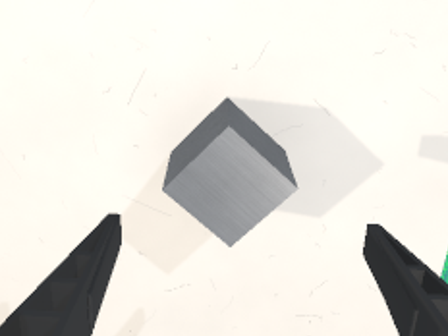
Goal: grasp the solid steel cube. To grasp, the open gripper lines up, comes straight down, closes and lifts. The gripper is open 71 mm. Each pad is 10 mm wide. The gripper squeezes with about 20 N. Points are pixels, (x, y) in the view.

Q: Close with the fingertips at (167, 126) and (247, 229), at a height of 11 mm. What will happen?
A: It's held firmly, and lifts cleanly.
